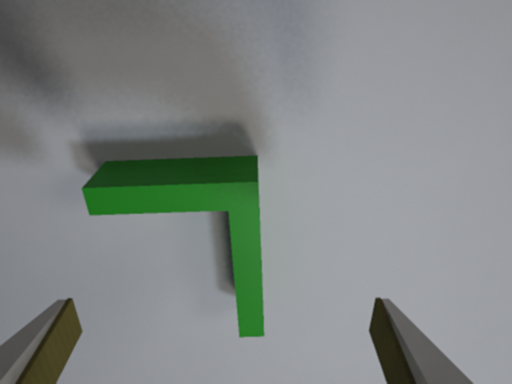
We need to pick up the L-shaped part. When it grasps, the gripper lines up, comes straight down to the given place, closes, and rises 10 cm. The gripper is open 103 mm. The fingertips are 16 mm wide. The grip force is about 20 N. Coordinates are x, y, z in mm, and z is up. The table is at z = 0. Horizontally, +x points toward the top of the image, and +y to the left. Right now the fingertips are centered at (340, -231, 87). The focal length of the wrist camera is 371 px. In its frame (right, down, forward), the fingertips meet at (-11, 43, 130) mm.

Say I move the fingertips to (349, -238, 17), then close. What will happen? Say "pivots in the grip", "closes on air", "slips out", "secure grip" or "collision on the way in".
collision on the way in

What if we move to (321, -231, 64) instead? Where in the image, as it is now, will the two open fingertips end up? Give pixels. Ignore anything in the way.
(110, 304) and (350, 304)

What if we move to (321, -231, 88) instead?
(87, 351) and (363, 350)

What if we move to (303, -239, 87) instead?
(118, 381) and (377, 380)

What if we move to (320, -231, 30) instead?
(133, 256) and (334, 256)
